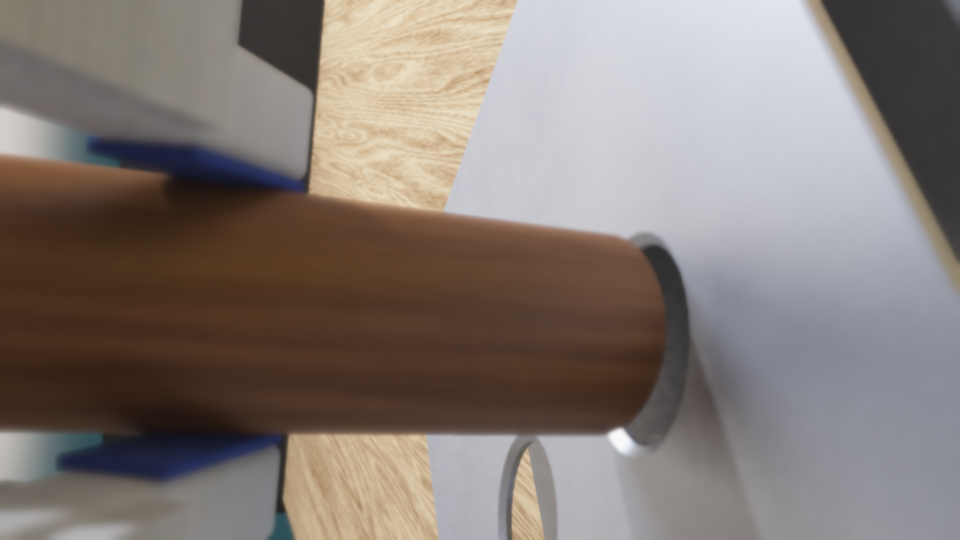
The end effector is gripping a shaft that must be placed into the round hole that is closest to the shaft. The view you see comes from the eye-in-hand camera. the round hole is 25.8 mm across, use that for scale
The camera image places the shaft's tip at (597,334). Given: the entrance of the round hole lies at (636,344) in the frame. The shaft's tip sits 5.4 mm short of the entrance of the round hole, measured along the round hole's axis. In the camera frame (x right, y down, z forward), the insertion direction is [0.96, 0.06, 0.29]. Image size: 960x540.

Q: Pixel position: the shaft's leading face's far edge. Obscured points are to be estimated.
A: (538,331)

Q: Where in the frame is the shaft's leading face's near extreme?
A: (665,337)

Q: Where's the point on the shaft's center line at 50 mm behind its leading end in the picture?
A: (212,307)

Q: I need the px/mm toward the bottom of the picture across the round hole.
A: 7.9

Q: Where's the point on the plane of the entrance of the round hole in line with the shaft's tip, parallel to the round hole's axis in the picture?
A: (636,336)

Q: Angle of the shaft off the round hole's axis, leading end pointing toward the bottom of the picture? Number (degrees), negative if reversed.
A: 0.8

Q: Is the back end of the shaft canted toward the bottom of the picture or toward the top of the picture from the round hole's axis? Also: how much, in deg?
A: up, 0.8 deg

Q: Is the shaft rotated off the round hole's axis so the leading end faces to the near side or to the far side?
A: far side

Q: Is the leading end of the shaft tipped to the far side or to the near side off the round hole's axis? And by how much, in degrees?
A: far side, 15.8 deg
